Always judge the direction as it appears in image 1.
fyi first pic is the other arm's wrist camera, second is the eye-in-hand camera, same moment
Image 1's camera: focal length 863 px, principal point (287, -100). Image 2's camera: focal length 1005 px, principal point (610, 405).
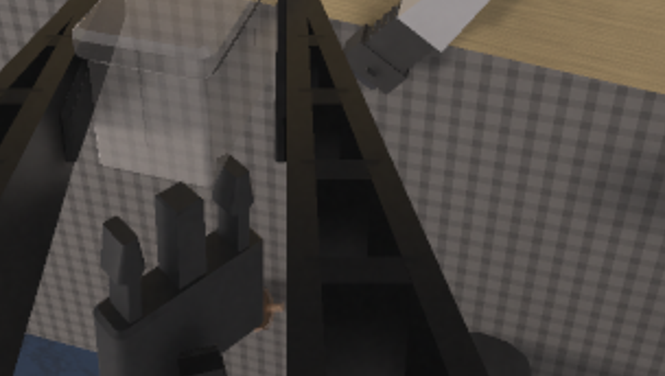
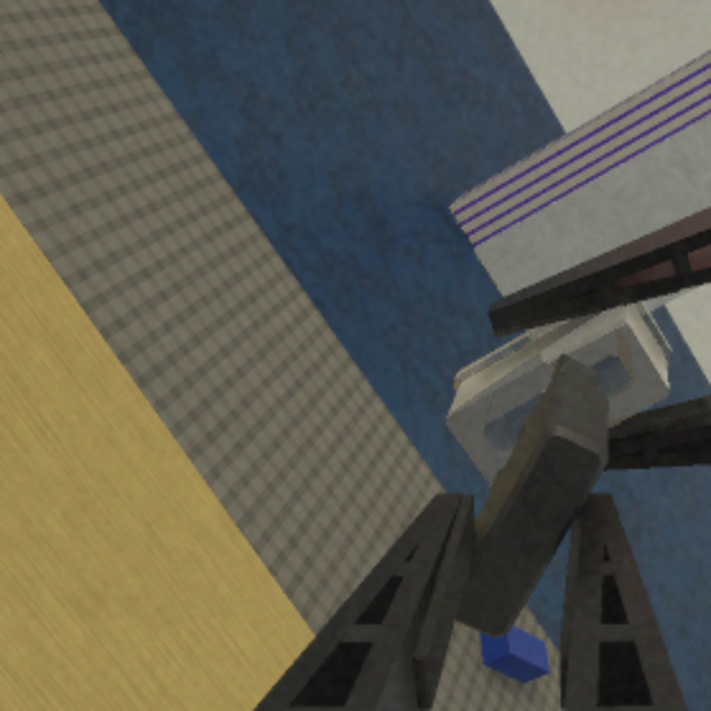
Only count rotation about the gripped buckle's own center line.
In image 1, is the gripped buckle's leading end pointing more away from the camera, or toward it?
Toward
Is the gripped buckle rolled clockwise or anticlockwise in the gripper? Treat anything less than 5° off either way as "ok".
Anticlockwise
